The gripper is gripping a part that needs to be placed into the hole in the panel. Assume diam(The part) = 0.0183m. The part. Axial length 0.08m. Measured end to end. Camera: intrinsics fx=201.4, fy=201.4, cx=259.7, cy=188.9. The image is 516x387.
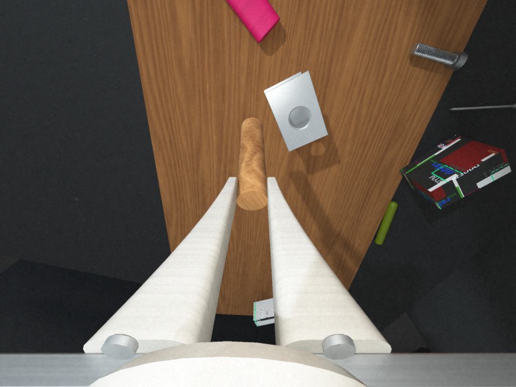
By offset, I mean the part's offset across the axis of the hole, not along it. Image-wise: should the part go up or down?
Up

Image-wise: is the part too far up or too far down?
Too far down

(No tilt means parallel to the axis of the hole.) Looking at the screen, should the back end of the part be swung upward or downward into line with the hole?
upward

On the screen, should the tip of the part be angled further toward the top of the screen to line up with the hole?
No

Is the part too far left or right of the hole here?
left

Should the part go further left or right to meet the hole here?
right
